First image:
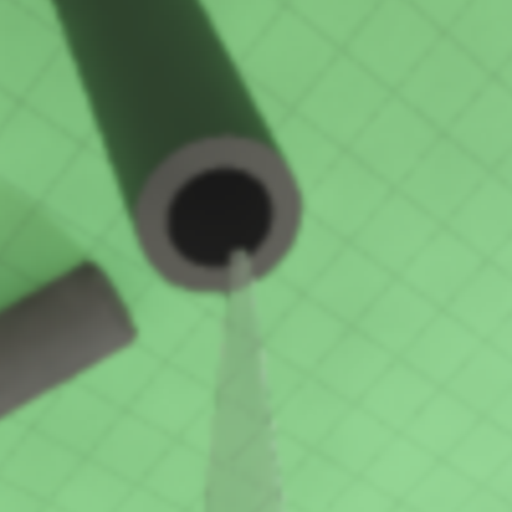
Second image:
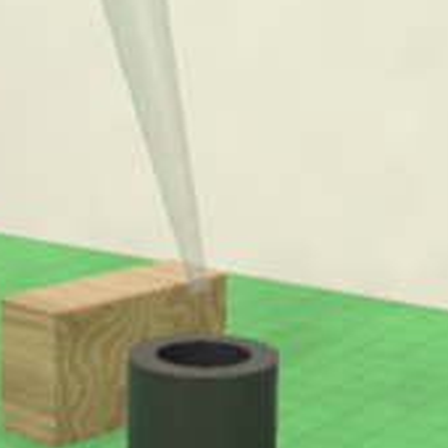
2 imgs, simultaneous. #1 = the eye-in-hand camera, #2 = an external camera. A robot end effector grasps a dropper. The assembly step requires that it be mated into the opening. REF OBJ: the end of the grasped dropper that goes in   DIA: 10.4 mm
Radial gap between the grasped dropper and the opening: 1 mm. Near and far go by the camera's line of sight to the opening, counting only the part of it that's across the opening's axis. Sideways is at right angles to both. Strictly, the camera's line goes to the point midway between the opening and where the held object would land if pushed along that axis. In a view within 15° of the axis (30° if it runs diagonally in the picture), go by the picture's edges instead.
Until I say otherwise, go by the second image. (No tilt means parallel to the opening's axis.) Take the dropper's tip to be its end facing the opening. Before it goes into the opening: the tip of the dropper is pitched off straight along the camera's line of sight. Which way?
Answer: Toward the lens
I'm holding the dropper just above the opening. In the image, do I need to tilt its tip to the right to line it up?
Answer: No
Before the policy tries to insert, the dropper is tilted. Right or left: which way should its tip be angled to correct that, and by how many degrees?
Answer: Left, 13.6 degrees
